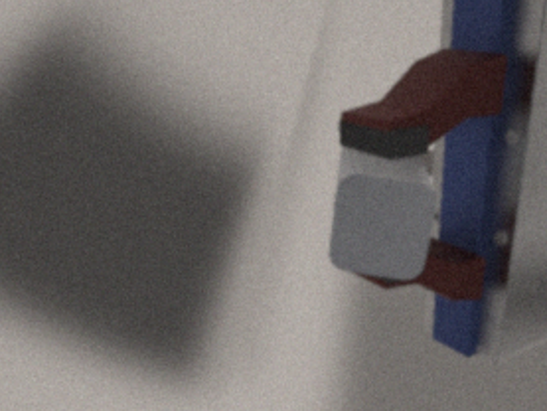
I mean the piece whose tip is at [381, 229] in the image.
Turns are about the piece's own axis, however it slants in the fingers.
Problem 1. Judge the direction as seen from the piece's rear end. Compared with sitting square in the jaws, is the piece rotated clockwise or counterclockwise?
Counterclockwise
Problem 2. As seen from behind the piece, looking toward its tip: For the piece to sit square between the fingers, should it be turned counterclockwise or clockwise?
Clockwise
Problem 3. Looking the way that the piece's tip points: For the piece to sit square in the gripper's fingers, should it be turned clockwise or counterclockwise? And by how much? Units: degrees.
9° clockwise
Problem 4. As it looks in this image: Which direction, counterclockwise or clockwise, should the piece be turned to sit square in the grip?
Counterclockwise
